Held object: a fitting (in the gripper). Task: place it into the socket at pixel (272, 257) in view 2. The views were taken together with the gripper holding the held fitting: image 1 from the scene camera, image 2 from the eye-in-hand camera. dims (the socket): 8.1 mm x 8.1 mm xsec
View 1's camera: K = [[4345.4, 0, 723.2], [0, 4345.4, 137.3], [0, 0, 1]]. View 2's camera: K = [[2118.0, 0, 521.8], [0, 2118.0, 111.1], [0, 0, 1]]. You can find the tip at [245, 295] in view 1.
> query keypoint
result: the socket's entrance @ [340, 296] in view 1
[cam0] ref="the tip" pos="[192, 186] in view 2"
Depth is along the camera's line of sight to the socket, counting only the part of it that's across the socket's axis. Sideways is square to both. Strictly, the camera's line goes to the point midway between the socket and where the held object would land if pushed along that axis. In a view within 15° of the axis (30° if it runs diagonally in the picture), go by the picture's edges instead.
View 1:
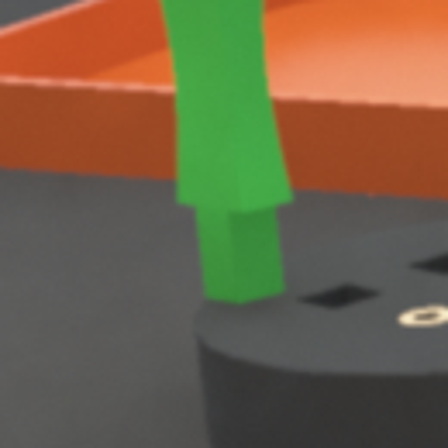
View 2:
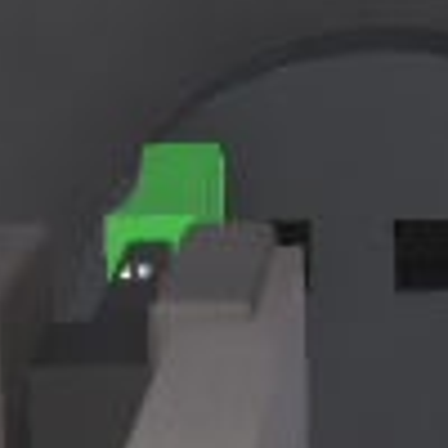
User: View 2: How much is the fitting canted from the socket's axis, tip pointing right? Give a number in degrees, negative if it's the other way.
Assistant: -1.2
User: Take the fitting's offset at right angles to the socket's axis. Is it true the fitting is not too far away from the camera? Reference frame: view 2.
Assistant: Yes
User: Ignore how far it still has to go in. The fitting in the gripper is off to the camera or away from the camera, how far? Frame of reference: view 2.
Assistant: To the camera, 4.9 mm.
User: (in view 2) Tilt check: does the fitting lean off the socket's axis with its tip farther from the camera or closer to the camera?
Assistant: Farther
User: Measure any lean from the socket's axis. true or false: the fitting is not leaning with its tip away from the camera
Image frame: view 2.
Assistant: false
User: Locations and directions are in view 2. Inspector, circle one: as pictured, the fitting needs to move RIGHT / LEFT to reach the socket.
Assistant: Right
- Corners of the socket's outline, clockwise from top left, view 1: [295, 299], [346, 283], [385, 293], [333, 308]
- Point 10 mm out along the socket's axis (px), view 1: [331, 219]
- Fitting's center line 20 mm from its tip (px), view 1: [227, 139]
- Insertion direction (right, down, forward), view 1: [0.09, 0.97, 0.23]
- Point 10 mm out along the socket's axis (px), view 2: [265, 284]
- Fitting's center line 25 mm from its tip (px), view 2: [171, 241]
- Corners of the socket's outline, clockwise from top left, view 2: [235, 222], [308, 222], [310, 291], [237, 292]
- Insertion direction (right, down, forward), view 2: [-0.03, -0.22, 0.98]
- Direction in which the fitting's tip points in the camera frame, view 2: [-0.07, -0.18, 0.98]
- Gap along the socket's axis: 1.1 mm
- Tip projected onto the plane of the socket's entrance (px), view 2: [193, 184]
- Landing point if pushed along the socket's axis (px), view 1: [246, 303]
